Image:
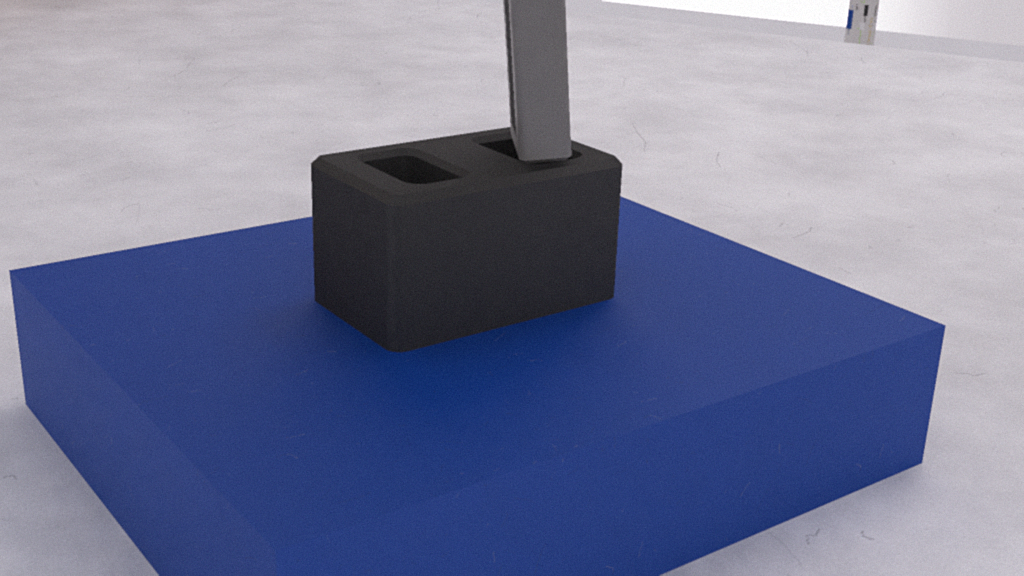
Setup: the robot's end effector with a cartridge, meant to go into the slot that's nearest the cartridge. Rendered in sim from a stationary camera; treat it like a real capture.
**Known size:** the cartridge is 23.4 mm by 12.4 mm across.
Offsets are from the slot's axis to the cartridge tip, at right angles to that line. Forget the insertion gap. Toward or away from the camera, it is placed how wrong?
Too much toward the camera
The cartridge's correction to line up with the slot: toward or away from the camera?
Away
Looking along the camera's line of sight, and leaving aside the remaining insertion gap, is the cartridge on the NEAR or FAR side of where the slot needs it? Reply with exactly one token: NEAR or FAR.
NEAR
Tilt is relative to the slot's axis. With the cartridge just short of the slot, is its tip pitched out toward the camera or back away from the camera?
Back away from the camera
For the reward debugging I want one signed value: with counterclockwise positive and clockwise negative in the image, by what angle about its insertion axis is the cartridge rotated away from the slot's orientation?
-30°
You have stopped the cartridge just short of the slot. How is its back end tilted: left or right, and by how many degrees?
Left, 5°
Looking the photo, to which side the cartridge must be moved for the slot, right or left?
Left
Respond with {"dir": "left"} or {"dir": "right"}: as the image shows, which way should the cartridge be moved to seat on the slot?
{"dir": "left"}
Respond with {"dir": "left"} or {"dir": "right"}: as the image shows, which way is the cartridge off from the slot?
{"dir": "right"}
